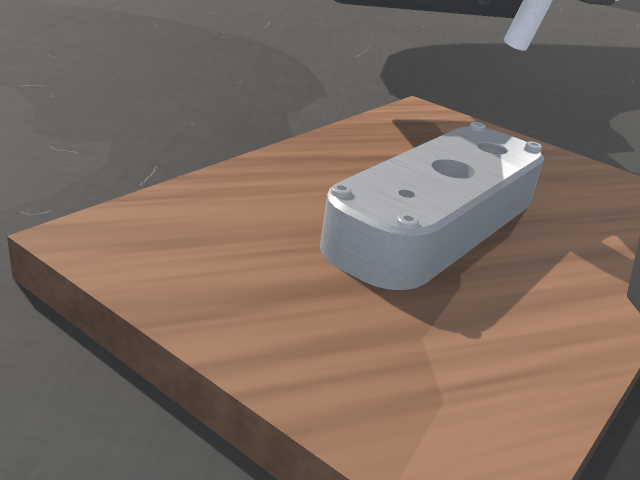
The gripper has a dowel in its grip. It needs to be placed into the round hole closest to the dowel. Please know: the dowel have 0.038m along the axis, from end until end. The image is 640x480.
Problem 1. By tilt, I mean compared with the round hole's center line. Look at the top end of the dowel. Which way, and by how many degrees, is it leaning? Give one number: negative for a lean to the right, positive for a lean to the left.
-12°
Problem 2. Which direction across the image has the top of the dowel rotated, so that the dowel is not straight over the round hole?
Right
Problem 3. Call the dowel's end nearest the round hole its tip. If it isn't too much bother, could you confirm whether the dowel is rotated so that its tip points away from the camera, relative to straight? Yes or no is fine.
Yes
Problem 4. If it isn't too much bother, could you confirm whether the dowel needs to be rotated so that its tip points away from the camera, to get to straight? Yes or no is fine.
No
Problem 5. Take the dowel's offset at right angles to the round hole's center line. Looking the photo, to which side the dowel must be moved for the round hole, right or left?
Right
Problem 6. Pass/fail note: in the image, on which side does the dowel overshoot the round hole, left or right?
Left
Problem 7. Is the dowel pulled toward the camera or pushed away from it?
pushed
